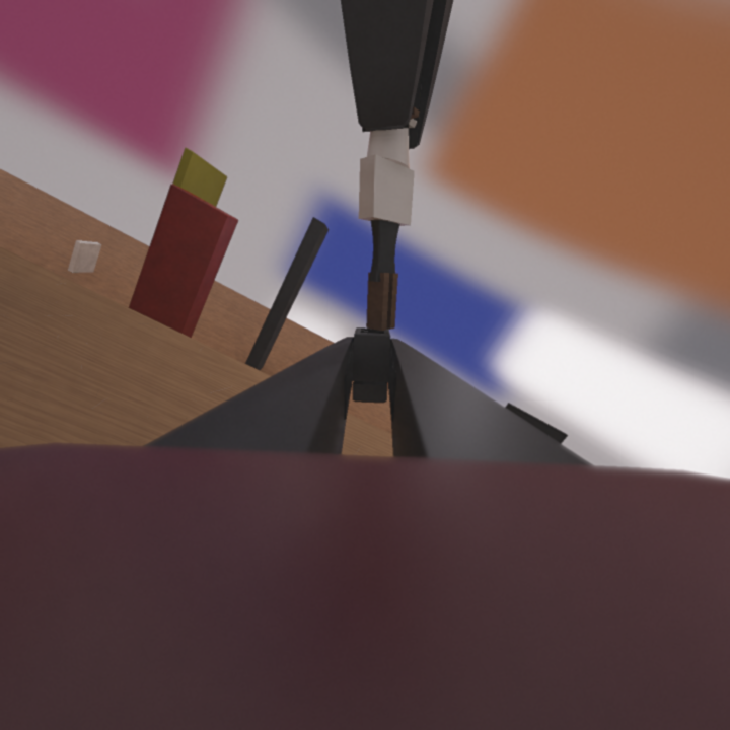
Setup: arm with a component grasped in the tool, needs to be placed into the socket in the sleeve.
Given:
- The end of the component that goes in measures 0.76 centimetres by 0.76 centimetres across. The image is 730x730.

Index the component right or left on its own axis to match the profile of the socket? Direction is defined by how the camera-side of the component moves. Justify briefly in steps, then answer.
Across its tip, its midline runs from (373,326) to (388,329)
Matched to the socket, that would run from (370,327) to (390,328)
So it's rolled about 42° left
So: right

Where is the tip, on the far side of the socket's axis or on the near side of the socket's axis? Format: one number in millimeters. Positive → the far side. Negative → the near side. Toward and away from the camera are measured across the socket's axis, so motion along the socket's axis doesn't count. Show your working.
Tip at (380,328), socket at (372,330)
Gap along the axis ≈ 1.1 mm
Pushed straight in, it lands at (380,331)
Its miss has a component of 0.1 px to the far side
Scale that way ≈ 0.48 px/mm
Offset = 0.1 / 0.48 = 0.2 mm
So: 0.2

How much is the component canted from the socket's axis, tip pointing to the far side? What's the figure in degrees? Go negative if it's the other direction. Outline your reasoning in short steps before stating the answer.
If it were straight, the component would be seen about 80° from end-on
It's seen about 80° from end-on
Its back end leans 80 - 80 = 0°
So: 0

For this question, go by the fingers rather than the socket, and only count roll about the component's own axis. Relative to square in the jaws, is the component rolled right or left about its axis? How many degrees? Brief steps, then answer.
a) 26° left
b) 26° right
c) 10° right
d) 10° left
Across its tip, its midline runs from (373,326) to (388,329)
Square in the fingers, that would run from (370,327) to (390,329)
So it's rolled about 26° left
So: a

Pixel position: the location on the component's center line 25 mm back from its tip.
(384,256)

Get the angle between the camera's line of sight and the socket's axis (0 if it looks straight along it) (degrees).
80°

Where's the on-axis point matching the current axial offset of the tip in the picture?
(372,327)

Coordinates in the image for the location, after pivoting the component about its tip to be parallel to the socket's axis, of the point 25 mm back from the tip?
(384,256)
